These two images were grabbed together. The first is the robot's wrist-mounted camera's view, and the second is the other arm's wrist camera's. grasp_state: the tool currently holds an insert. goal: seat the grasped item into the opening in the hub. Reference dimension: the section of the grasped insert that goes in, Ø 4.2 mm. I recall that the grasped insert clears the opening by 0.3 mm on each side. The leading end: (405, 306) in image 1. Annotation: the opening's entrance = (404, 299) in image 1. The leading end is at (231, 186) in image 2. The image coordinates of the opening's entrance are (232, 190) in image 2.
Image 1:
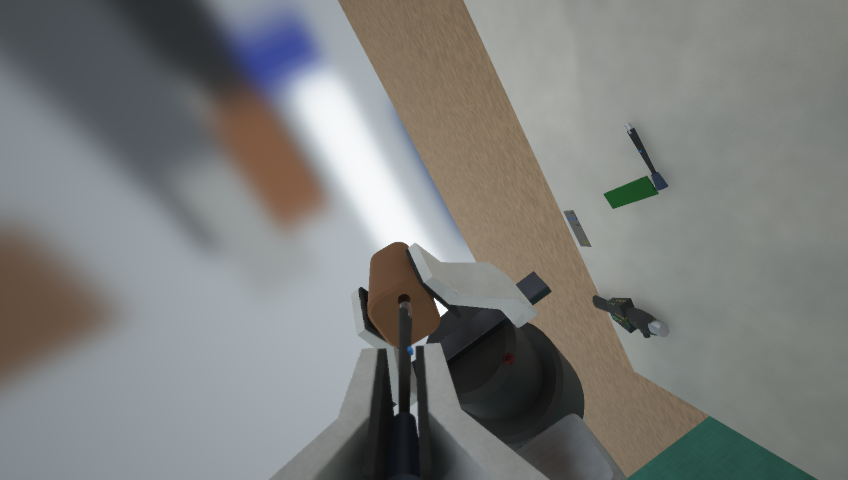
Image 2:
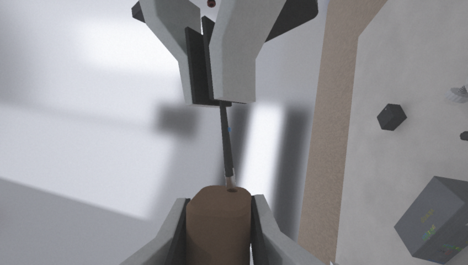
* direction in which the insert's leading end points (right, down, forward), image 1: [-0.05, -0.36, 0.93]
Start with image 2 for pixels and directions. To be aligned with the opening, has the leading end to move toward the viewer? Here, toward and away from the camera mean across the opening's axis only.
no
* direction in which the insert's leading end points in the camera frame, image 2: [0.10, 0.99, 0.03]
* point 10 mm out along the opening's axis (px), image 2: (232, 167)
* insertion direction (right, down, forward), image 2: [-0.02, 1.00, 0.03]
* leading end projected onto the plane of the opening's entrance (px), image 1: (405, 303)
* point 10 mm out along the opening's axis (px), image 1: (406, 314)
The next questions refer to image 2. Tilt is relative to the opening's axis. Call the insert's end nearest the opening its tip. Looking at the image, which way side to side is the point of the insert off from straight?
Right
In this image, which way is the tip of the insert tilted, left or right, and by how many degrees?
Right, 6.7 degrees
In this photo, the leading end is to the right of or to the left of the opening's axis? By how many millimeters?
left, 0.7 mm
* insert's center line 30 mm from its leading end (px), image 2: (223, 116)
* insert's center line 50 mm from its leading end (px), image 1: (403, 439)
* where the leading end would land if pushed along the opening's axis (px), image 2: (230, 191)
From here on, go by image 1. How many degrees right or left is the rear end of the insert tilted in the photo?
6.0° left.
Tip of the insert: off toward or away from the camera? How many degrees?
Toward, 3.0°
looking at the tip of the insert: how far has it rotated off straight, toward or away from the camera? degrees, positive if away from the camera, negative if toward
-3.0°
